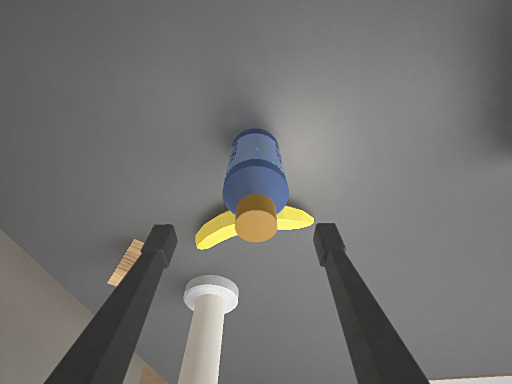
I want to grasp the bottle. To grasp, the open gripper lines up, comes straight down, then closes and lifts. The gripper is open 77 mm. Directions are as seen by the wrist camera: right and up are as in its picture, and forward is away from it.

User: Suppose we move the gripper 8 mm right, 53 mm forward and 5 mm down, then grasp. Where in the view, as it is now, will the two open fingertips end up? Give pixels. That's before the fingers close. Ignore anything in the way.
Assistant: (210, 227) and (307, 226)

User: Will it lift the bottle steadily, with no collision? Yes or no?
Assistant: No
